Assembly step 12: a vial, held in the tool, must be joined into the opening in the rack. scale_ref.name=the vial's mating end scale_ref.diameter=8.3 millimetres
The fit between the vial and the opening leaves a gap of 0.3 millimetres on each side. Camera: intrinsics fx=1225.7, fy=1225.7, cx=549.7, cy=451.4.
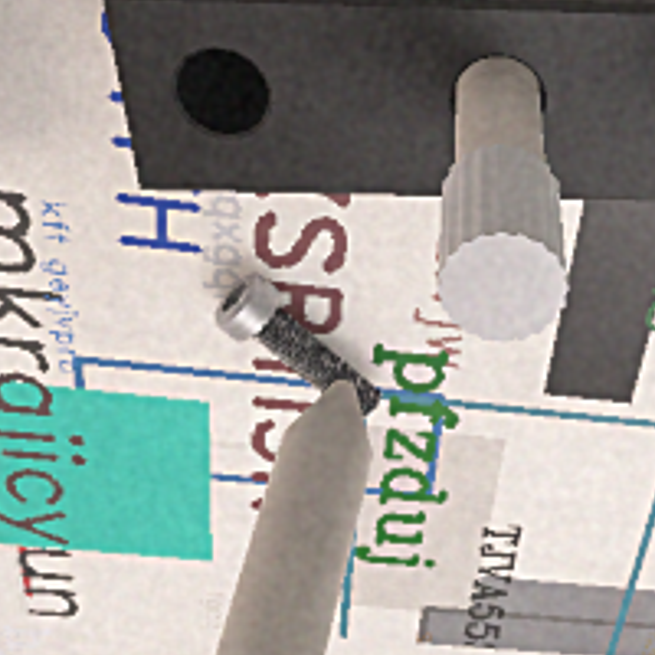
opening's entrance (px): (222, 94)
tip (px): (344, 387)
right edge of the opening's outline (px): (267, 107)
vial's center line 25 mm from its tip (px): (281, 615)
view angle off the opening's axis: 27°
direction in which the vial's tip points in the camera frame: [0.10, -0.77, 0.63]
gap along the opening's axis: 0.0239 m
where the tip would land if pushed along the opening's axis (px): (362, 250)
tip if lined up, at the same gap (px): (177, 220)

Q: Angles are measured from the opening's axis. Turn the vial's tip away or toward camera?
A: away

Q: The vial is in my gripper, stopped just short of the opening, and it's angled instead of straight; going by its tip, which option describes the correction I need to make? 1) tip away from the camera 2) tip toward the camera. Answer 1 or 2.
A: 1

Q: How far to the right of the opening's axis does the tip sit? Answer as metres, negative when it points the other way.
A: 0.0172

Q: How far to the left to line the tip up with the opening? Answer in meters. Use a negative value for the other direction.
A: 0.0172

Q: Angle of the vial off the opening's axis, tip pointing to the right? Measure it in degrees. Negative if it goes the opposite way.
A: 4

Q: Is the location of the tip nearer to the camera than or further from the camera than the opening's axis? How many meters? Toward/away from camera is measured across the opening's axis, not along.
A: further, 0.0133 m

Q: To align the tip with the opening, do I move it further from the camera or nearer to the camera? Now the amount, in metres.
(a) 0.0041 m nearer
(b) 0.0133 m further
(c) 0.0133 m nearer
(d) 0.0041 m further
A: c
